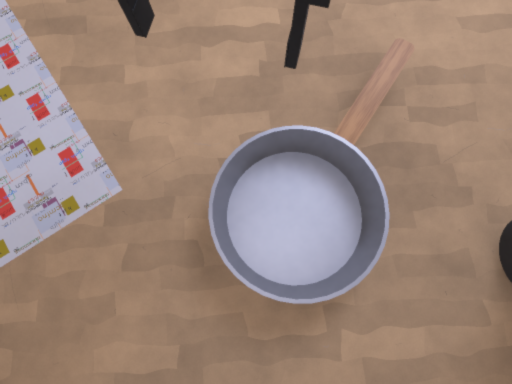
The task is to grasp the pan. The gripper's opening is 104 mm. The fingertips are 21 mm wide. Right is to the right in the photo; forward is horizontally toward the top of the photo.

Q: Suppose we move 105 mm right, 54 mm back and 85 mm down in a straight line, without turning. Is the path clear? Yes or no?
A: No
